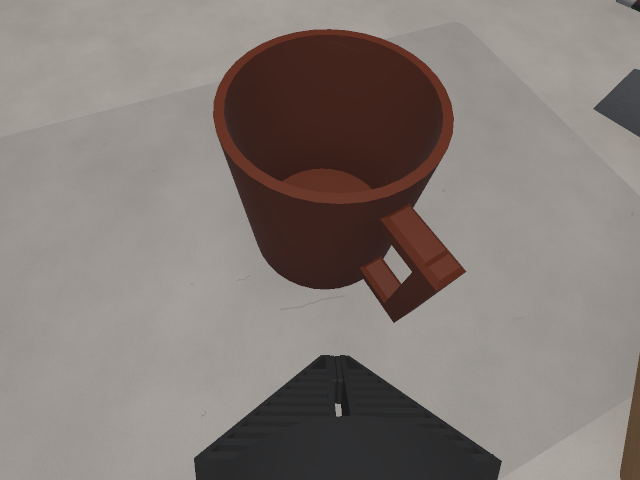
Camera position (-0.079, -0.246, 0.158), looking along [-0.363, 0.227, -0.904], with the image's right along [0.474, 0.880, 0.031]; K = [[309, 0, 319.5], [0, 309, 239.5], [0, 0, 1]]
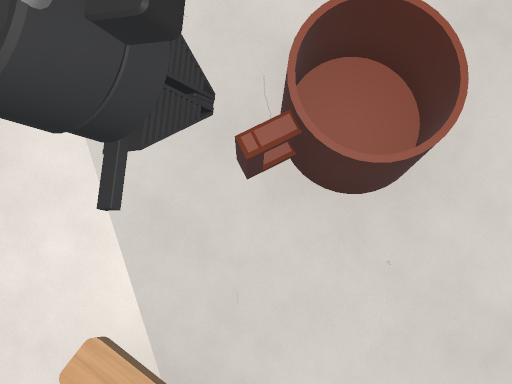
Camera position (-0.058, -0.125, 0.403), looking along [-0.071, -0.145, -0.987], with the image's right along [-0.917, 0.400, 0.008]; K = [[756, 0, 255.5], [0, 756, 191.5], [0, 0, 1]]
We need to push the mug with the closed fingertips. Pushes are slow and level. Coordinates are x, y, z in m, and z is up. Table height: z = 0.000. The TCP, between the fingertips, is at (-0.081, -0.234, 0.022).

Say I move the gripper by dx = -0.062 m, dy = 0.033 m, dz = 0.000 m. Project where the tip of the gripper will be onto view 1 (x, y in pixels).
(331, 217)

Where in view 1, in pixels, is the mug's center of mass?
(333, 196)

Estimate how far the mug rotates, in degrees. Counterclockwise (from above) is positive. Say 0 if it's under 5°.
0

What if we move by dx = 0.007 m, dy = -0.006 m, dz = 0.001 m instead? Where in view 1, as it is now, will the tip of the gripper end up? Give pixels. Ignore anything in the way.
(330, 389)

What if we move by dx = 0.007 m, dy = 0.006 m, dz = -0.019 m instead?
(350, 377)
